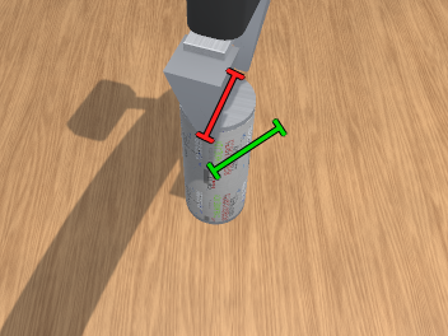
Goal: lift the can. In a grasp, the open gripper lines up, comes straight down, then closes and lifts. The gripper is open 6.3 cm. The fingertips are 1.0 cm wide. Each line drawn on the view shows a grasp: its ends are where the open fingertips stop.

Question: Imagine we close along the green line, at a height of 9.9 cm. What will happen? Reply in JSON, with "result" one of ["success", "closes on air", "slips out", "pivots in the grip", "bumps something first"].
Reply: {"result": "slips out"}
